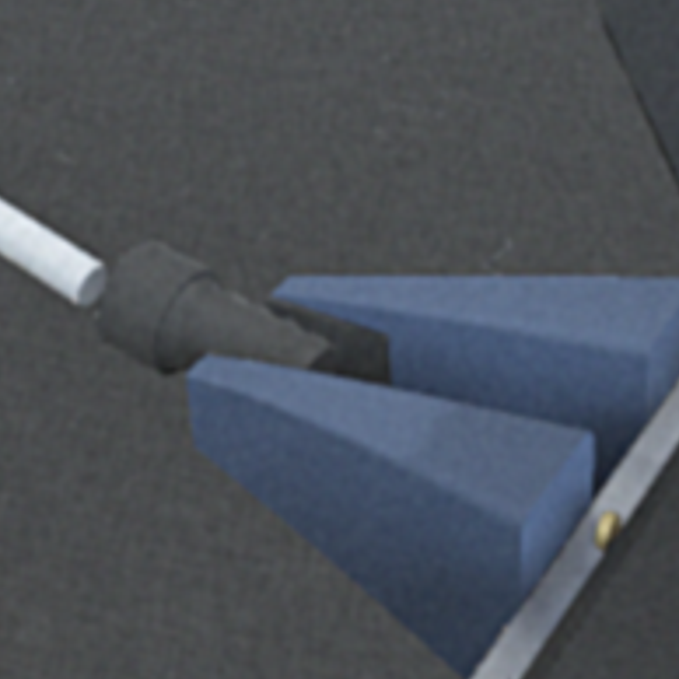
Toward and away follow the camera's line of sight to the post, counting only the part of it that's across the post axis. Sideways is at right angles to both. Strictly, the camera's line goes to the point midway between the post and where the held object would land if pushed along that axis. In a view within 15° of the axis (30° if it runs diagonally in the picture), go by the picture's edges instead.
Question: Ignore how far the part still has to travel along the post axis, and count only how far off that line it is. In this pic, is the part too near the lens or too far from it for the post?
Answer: Too far

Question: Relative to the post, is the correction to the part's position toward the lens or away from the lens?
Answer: Toward the lens

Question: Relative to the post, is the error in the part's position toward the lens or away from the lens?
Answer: Away from the lens

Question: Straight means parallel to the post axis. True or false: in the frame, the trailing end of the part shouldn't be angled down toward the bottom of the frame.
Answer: False

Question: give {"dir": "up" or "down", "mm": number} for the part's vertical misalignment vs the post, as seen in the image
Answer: {"dir": "up", "mm": 2.5}

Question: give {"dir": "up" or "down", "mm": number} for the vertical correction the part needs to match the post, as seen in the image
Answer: {"dir": "down", "mm": 2.5}

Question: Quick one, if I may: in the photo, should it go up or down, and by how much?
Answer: Down, 2.5 mm
